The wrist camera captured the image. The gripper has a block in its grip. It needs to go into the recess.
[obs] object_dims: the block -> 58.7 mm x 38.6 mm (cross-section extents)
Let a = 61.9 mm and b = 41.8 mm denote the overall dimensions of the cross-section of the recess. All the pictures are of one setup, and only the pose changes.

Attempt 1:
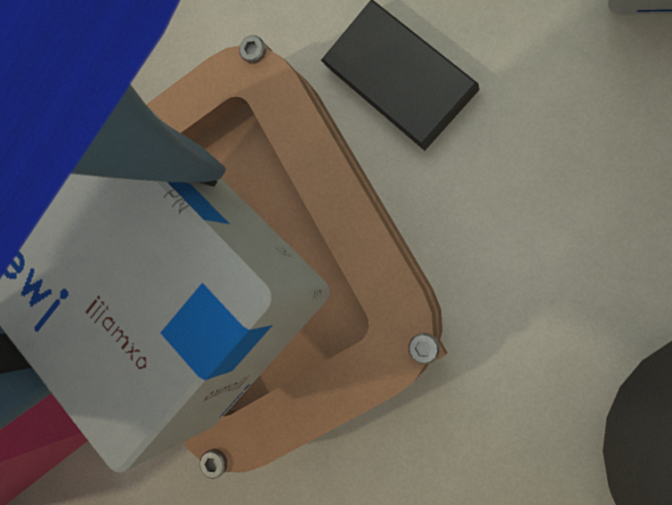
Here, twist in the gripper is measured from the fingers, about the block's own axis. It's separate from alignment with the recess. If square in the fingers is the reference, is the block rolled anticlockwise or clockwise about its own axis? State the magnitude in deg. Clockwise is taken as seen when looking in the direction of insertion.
4° clockwise
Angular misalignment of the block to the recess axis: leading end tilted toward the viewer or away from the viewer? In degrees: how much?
1° toward
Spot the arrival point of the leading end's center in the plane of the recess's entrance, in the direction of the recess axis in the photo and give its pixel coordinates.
(206, 261)

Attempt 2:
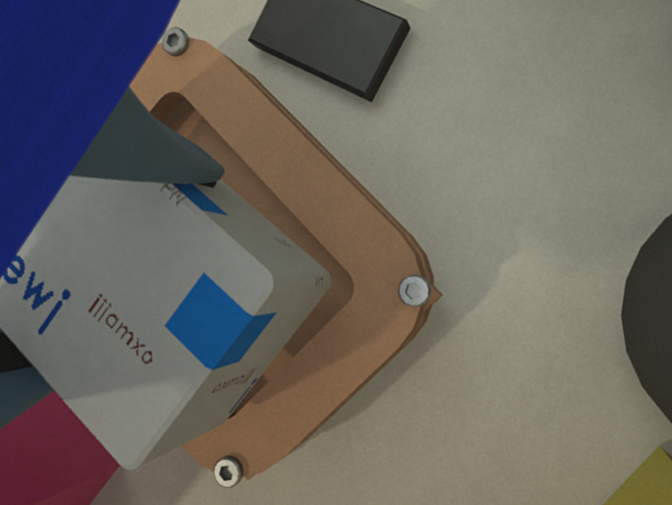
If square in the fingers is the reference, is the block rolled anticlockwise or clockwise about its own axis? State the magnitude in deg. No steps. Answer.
0°
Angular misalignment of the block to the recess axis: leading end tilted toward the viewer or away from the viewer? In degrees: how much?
0°
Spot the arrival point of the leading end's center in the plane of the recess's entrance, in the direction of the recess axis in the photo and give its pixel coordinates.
(189, 260)

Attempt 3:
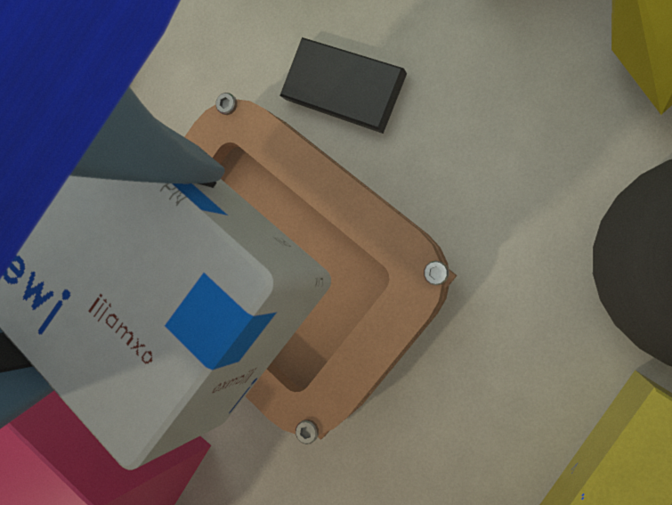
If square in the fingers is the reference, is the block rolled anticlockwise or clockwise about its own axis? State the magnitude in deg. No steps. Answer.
0°
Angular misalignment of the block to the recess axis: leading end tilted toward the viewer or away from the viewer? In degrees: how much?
0°
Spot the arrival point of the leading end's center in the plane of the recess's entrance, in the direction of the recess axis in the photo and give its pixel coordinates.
(261, 263)

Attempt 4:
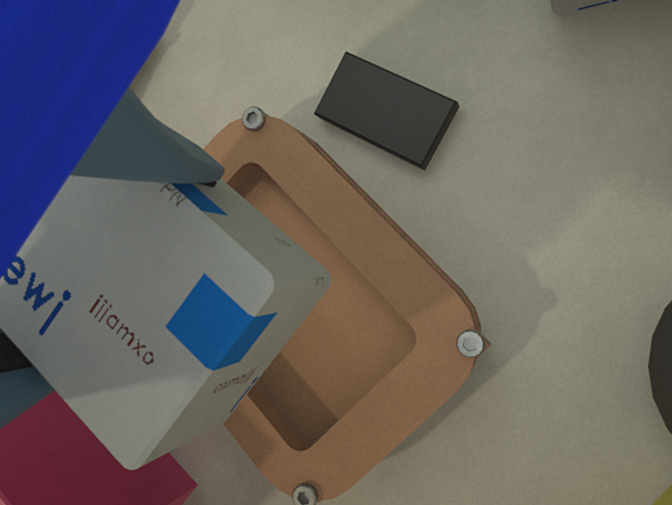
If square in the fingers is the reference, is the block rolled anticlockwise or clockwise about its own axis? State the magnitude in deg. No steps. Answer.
0°
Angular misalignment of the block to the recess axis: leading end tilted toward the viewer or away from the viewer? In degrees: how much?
0°
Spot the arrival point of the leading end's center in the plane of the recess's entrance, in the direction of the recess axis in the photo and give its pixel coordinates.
(238, 261)

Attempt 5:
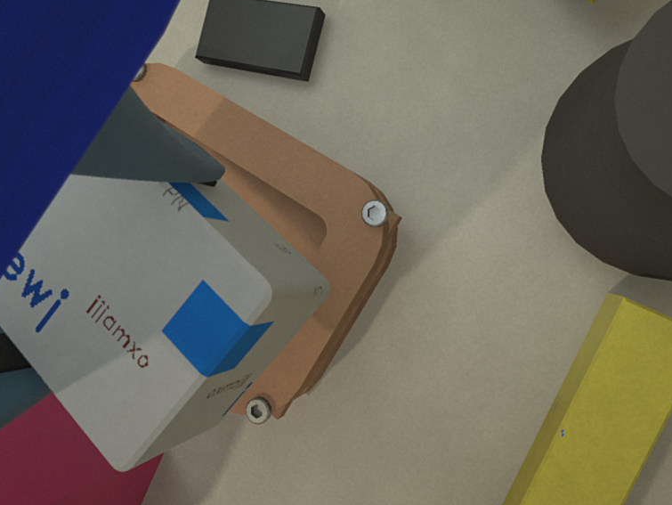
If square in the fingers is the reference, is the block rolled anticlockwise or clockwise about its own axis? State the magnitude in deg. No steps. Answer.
3° clockwise
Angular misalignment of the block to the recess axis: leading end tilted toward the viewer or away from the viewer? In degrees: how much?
0°
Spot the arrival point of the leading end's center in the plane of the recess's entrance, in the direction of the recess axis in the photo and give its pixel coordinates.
(228, 262)

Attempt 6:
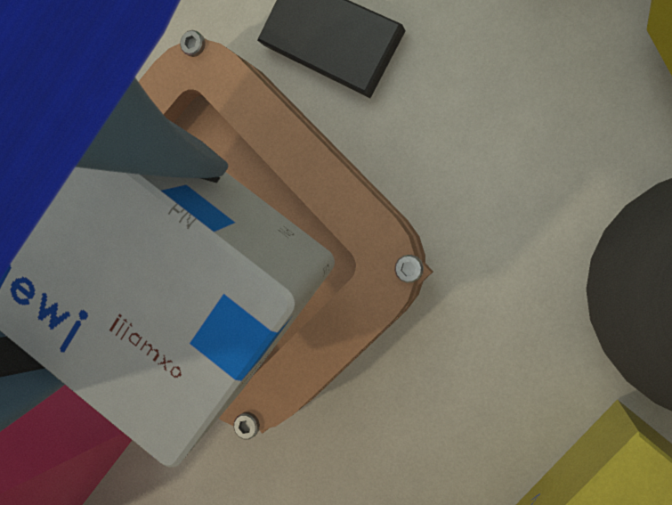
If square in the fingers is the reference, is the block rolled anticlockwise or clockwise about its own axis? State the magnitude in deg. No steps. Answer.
1° anticlockwise
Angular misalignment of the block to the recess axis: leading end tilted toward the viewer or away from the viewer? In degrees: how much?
4° away
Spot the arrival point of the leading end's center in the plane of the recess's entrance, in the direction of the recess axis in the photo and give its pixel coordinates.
(221, 242)

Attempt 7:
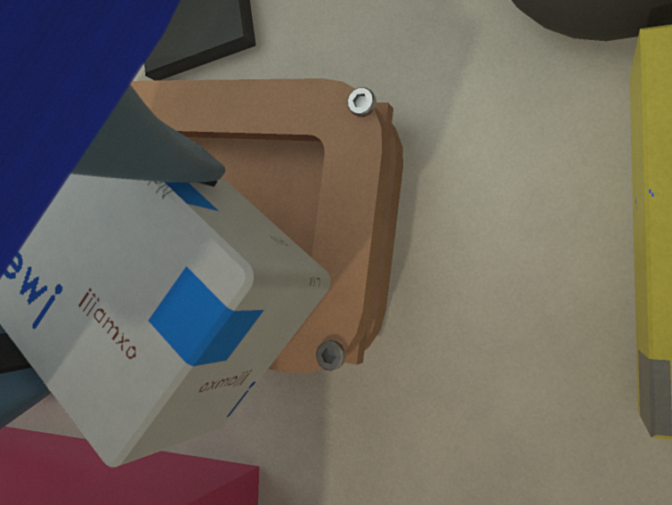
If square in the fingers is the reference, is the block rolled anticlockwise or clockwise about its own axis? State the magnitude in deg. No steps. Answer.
0°
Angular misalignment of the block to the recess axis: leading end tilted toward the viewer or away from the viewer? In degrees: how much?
1° toward
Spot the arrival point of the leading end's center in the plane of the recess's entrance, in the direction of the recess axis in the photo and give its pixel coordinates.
(222, 265)
